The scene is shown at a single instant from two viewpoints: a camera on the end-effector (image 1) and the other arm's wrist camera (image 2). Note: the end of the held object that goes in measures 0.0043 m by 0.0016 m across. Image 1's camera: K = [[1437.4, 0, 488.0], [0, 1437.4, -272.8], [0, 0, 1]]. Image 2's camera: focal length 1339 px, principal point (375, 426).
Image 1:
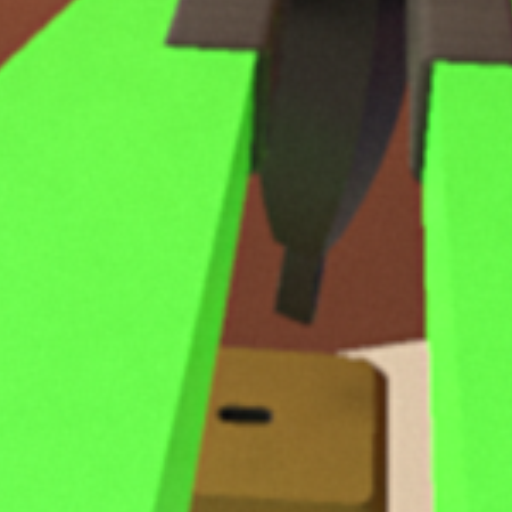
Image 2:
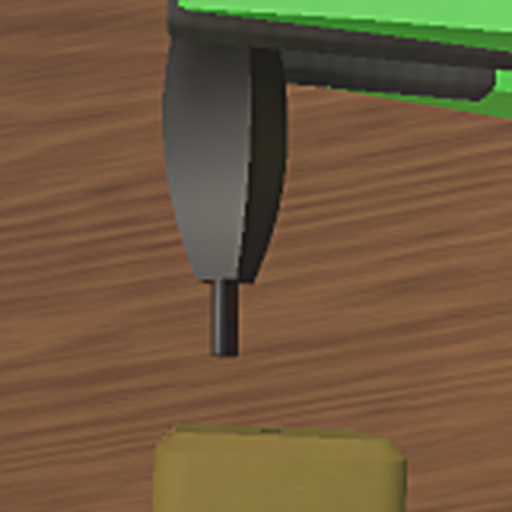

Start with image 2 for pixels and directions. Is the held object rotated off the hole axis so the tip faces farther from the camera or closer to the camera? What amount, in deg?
3° closer
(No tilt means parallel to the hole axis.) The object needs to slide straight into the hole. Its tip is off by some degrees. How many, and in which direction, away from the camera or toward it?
3 degrees, toward the camera.
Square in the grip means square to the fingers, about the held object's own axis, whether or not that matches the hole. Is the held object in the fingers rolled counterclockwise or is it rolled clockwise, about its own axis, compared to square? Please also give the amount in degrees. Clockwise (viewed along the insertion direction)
26° clockwise
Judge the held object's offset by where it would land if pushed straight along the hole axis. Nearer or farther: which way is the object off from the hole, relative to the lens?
Farther
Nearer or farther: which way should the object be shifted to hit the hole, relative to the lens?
Nearer
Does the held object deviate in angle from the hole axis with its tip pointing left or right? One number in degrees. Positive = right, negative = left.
2
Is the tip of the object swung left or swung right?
It's swung right.
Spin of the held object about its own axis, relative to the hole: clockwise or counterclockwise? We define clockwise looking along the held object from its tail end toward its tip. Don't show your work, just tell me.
Clockwise
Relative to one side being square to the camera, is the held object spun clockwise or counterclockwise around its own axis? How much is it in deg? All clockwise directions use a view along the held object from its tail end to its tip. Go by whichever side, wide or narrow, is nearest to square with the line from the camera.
Can't tell exactly from this view: probably between 52° clockwise and 15° clockwise. A closer look or another angle would help.
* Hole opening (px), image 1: (245, 415)
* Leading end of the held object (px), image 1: (293, 315)
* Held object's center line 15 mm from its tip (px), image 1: (319, 172)
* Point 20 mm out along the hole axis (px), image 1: (264, 222)
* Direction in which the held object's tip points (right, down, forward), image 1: [-0.18, 0.97, 0.17]
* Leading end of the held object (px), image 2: (224, 356)
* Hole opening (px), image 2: (268, 429)
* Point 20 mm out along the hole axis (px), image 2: (276, 237)
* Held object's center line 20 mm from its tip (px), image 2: (226, 169)
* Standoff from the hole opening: 7.4 mm
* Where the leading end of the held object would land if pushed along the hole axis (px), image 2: (222, 426)
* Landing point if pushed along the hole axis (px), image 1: (286, 383)
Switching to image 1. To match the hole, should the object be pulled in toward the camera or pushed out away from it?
Pulled in
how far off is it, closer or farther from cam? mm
farther, 4.7 mm
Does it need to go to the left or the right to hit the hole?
left
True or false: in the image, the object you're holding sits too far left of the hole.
False
